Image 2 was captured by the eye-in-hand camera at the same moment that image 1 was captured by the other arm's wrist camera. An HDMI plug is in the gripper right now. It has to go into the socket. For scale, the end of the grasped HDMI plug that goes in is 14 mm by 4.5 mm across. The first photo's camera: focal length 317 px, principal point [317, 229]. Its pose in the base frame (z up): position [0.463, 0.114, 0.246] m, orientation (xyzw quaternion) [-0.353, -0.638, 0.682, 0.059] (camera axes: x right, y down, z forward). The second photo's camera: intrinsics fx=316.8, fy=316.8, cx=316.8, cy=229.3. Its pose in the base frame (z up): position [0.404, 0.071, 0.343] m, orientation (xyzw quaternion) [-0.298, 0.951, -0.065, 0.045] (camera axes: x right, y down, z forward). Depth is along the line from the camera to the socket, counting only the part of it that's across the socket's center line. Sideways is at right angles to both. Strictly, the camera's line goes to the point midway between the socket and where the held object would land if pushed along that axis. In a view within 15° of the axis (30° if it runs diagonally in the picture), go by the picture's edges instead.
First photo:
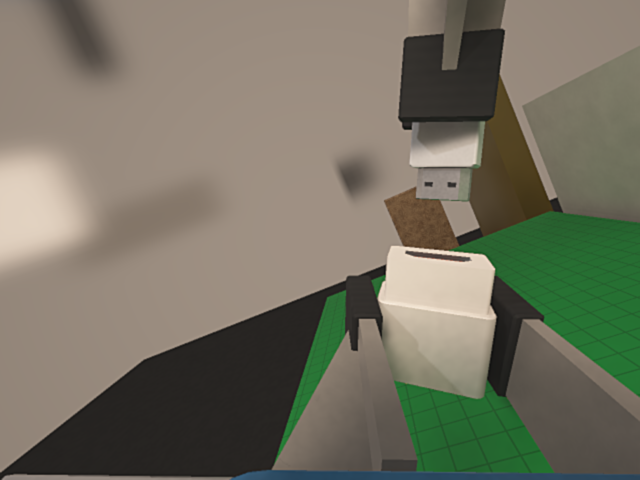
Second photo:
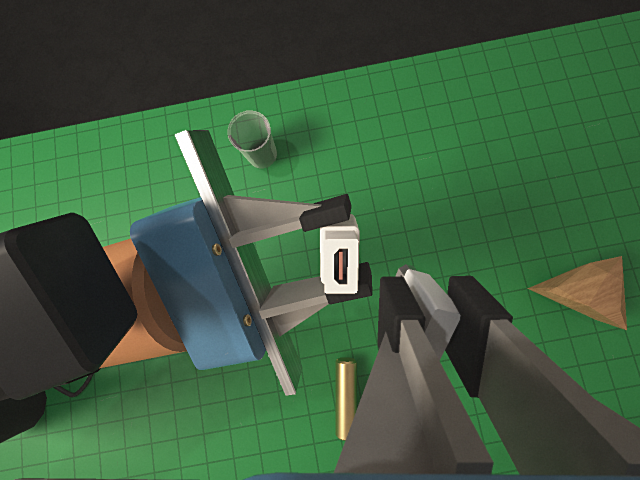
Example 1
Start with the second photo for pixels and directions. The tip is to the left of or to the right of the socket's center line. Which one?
Right
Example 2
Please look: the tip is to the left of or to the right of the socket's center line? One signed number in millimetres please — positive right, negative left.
18.1
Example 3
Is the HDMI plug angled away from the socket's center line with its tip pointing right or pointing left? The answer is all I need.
Left
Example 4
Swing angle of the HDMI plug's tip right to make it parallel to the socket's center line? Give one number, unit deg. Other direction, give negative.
4
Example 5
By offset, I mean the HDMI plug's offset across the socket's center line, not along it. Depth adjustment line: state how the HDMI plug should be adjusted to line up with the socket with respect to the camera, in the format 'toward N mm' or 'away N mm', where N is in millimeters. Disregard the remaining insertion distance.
toward 6.0 mm
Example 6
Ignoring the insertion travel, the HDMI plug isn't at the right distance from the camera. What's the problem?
It's too far from the camera.
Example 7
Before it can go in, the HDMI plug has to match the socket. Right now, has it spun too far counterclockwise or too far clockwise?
clockwise
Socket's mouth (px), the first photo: [437, 256]
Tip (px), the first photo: [440, 200]
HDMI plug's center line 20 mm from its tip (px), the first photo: [447, 126]
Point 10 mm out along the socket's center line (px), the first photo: [442, 214]
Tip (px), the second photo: [399, 282]
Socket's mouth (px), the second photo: [340, 267]
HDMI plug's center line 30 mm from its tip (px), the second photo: [435, 338]
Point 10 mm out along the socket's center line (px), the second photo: [342, 279]
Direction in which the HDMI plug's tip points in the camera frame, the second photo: [-0.05, -0.30, 0.95]
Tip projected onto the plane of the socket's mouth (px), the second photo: [392, 268]
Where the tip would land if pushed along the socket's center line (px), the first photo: [436, 239]
